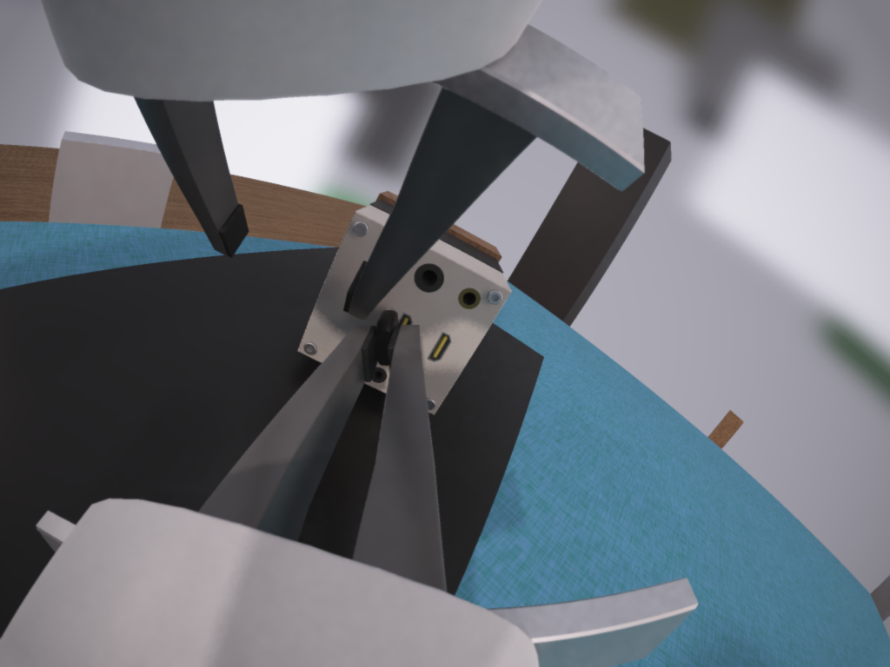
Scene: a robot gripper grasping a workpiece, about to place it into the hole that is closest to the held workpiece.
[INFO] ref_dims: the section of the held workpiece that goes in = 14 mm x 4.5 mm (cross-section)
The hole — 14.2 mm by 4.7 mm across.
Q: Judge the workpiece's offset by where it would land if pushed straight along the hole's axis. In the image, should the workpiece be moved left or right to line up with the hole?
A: Right

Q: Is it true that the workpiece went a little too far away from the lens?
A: No

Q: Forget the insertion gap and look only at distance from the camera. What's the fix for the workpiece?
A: Move it away from the camera.

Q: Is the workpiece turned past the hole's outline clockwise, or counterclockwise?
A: counterclockwise
